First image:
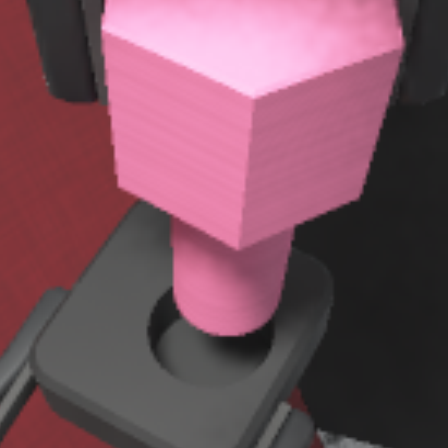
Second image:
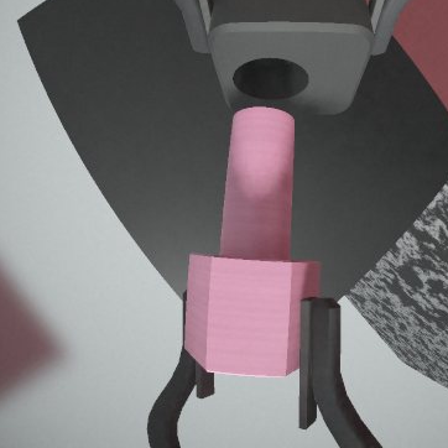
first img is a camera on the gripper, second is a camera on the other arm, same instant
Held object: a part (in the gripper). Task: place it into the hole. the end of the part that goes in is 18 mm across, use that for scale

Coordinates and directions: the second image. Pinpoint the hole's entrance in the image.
(270, 80)
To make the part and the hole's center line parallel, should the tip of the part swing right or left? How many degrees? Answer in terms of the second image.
left, 3°
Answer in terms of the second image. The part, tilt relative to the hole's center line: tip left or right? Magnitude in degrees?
right, 3°
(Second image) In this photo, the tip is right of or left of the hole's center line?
left
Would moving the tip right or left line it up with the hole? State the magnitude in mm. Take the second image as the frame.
right, 1.7 mm
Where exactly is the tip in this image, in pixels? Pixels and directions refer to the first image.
(227, 287)
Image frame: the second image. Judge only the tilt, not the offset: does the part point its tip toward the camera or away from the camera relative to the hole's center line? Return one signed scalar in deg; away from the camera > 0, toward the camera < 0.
-1
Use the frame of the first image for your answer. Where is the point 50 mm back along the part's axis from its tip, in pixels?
(245, 77)
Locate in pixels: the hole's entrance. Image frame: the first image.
(210, 328)
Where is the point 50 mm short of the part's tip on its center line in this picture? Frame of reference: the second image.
(252, 301)
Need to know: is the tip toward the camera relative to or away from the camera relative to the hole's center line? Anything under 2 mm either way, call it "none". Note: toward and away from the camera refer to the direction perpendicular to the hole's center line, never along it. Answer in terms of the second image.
away
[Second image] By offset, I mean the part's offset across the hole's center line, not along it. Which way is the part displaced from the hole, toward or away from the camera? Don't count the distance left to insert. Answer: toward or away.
away
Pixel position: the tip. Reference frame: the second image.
(263, 121)
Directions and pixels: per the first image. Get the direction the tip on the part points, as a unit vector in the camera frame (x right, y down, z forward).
[-0.02, 0.41, 0.91]
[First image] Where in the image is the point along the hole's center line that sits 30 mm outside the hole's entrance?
(207, 235)
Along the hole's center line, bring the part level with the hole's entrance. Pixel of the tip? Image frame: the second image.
(265, 85)
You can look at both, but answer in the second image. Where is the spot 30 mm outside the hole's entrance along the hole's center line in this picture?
(269, 177)
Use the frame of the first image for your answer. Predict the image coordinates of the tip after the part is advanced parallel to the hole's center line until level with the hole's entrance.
(227, 322)
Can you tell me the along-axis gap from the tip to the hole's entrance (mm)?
12.4 mm
